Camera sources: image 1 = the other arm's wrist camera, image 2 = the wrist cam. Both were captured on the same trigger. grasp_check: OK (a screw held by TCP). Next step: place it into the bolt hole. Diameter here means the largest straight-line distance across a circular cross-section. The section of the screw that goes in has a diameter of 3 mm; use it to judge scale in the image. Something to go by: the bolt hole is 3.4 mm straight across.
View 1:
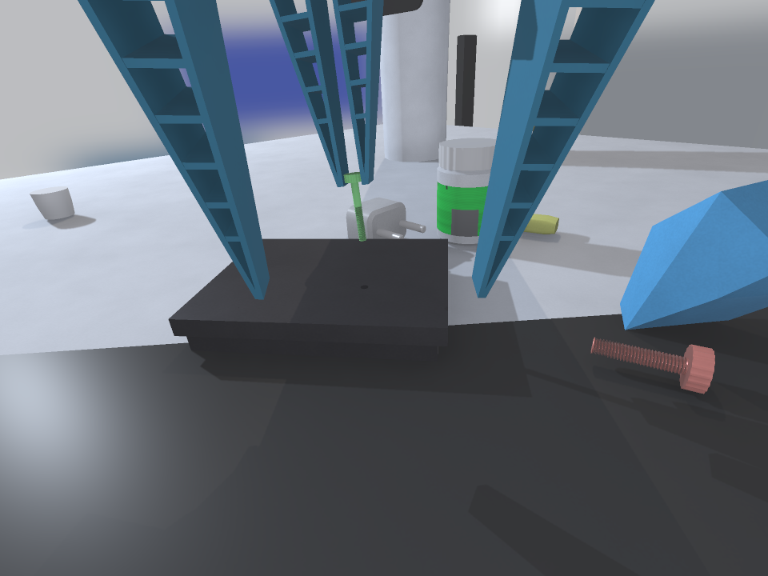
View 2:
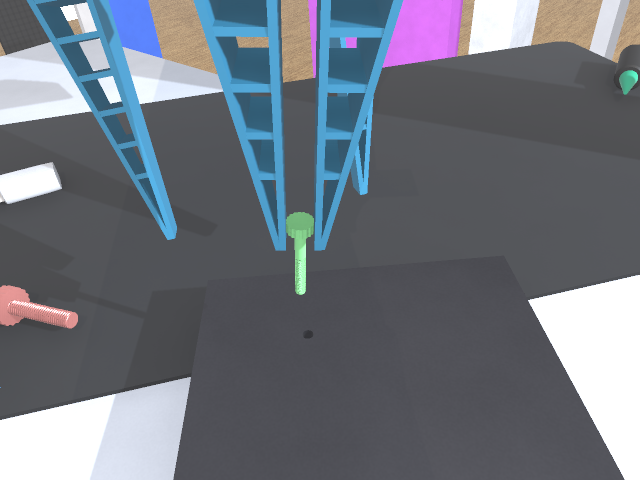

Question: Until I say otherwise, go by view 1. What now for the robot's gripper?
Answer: Swing the screw's top 3° right and 5° toward the camera, pivoting on its tip. Shift the screw 1 mm left and 1 mm toward the camera. Then guide it straight in.
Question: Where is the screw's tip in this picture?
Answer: (362, 240)
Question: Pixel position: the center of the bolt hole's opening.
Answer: (364, 287)
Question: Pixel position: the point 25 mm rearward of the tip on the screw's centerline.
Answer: (353, 175)
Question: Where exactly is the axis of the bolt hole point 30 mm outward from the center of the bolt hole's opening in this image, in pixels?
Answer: (358, 217)
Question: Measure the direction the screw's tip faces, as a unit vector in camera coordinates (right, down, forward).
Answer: [0.12, 0.91, 0.39]
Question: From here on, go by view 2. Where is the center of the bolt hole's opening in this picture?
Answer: (307, 334)
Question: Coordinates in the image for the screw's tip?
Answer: (300, 290)
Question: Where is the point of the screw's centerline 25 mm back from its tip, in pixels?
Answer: (300, 223)
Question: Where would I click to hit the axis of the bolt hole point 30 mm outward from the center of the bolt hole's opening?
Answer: (299, 261)
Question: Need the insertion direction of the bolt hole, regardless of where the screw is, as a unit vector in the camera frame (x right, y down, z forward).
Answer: [0.07, 0.78, 0.62]
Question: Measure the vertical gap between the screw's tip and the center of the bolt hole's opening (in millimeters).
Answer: 20 mm
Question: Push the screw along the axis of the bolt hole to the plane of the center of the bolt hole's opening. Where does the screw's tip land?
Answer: (306, 338)
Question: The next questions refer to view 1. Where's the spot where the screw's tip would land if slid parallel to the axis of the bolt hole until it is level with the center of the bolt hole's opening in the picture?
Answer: (366, 285)
